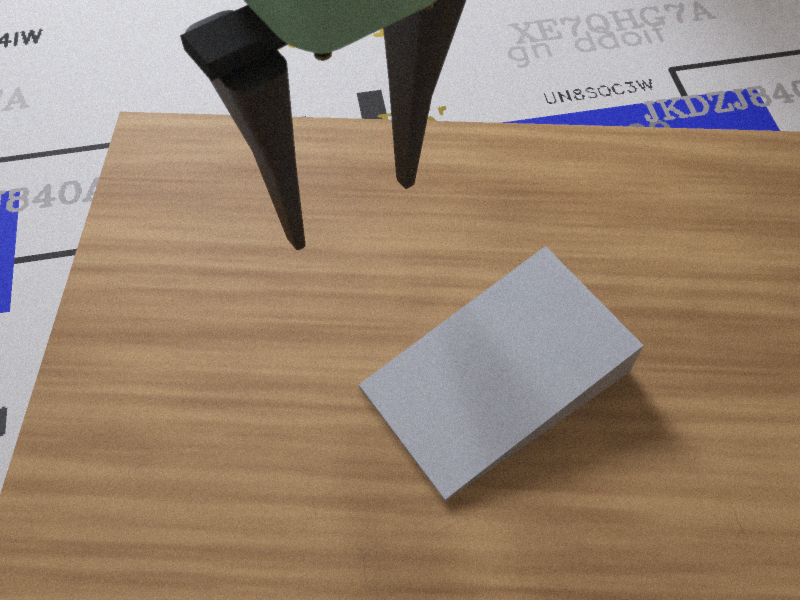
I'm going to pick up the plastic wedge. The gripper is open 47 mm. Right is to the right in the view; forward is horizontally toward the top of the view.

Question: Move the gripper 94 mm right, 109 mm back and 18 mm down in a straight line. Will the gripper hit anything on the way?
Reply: No.
